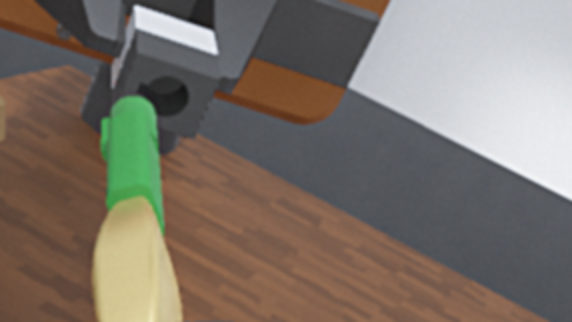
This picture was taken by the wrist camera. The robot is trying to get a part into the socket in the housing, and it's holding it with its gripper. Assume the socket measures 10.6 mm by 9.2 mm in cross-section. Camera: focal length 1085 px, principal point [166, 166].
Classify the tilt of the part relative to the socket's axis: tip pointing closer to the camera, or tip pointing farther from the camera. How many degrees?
Farther, 2.7°

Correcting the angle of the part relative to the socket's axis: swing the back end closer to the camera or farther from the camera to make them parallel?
Farther

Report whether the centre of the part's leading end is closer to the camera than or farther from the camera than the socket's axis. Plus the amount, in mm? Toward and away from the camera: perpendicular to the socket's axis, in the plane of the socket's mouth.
Closer, 0.5 mm

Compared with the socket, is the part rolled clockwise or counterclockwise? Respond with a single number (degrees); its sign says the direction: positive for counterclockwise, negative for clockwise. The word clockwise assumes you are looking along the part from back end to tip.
36.2
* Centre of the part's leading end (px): [132, 116]
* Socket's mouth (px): [166, 96]
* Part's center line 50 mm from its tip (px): [136, 252]
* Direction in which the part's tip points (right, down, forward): [-0.04, -0.46, 0.89]
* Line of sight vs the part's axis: 24.6°
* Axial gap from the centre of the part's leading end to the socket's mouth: 8.8 mm
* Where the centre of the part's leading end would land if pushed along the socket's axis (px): [132, 96]
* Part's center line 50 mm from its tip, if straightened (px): [137, 265]
